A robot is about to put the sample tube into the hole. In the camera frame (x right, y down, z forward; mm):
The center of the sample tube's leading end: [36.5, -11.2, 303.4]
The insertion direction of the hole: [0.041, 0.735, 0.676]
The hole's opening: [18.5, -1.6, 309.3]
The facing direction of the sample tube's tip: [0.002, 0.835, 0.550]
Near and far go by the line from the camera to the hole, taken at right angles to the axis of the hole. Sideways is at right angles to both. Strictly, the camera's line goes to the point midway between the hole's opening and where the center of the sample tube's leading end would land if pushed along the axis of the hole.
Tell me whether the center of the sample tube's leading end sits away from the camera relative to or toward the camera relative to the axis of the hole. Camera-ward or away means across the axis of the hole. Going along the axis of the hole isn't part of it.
Away
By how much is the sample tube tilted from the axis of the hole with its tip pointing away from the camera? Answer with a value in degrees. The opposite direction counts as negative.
-9.4
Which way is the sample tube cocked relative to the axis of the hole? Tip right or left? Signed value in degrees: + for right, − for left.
-1.5
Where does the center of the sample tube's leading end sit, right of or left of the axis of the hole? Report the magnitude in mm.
Right, 18 mm
